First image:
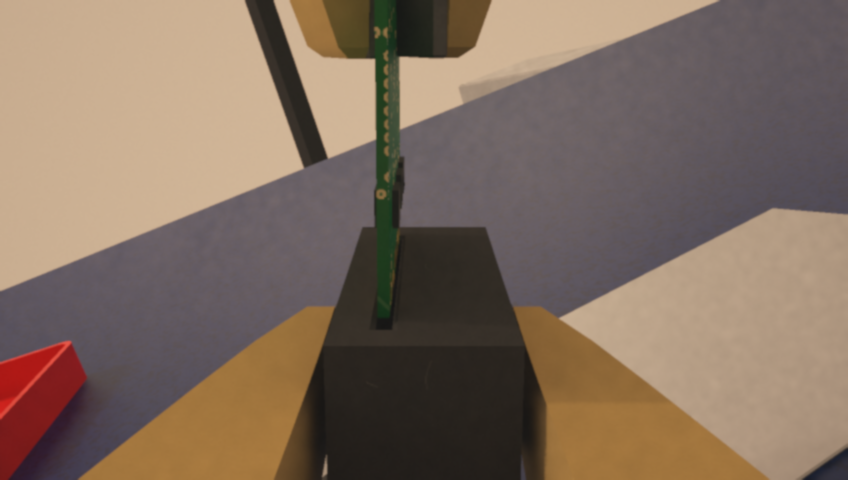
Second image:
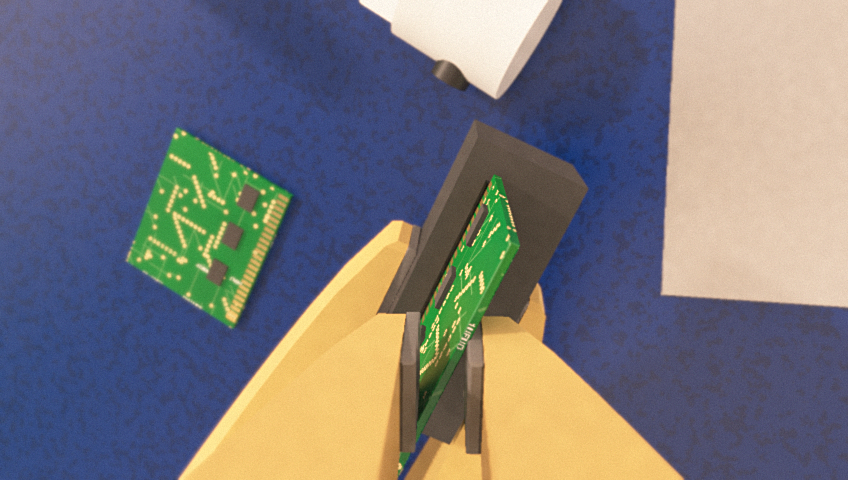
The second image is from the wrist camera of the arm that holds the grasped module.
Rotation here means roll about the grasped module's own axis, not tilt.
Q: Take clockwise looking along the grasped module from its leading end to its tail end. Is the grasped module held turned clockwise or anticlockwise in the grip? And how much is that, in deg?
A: Anticlockwise, 24°

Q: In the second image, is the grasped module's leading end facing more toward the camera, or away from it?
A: Away

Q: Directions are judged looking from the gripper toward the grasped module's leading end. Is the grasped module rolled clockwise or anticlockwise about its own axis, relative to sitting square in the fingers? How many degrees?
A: Clockwise, 24°
